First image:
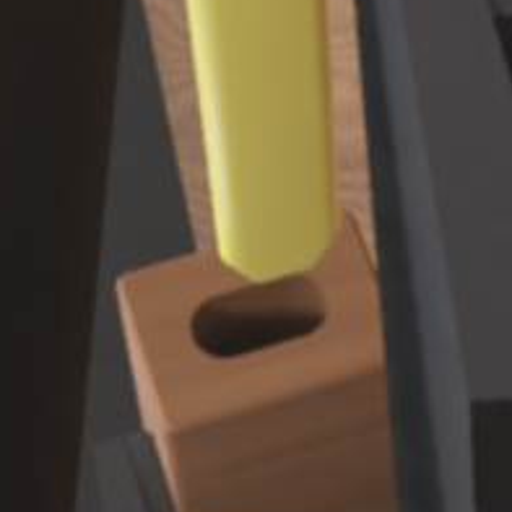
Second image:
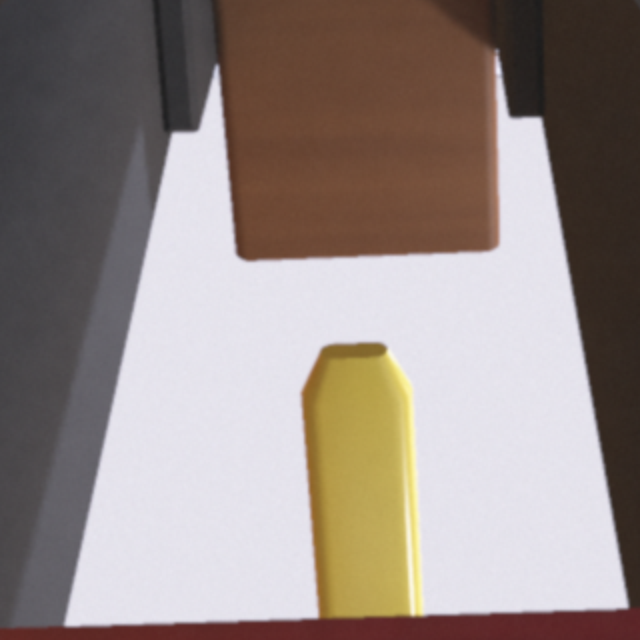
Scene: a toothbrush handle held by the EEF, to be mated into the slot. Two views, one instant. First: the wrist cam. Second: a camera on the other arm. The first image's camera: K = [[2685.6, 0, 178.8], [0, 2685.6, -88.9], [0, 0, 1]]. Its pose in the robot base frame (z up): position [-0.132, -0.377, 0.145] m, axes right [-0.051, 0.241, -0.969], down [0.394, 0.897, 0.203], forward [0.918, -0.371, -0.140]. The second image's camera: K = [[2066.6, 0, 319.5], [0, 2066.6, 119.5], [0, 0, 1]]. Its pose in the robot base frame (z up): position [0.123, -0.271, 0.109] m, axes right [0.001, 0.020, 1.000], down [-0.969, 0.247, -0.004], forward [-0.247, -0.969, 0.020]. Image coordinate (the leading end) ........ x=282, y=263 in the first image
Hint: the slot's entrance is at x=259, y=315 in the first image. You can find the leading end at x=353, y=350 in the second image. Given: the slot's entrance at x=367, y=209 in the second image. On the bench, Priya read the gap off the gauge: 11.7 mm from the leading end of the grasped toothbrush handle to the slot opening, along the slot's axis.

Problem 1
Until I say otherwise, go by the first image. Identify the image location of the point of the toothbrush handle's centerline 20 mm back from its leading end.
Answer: x=269, y=122
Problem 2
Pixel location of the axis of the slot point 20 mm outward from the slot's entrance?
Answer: x=245, y=187
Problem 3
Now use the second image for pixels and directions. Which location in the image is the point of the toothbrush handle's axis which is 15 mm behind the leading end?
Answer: x=363, y=497
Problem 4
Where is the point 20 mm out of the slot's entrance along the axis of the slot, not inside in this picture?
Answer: x=379, y=414
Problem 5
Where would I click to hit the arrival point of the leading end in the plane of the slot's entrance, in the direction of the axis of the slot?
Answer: x=346, y=226
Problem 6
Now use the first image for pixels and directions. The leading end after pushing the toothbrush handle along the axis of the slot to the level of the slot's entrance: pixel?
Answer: x=289, y=335
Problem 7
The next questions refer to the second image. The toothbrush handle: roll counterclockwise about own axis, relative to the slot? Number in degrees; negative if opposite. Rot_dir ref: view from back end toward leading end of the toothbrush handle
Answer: 0
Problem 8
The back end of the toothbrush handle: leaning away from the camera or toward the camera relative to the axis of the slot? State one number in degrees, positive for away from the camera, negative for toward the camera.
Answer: 0
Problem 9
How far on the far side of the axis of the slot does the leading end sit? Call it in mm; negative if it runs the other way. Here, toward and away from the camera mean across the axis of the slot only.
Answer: -2
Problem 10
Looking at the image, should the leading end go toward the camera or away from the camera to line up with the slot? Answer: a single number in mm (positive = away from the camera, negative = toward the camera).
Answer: 2
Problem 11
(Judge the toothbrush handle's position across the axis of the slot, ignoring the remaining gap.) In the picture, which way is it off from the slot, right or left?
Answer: left
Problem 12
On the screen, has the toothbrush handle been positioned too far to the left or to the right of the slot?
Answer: It has been positioned too far to the left.
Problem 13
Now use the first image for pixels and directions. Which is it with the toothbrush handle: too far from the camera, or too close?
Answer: Too close to the camera, 2 mm.
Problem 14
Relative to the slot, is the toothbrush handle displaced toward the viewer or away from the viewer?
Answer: Toward the viewer
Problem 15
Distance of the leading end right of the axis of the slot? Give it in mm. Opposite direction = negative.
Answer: 2
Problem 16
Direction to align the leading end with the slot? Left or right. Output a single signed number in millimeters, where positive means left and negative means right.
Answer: 2
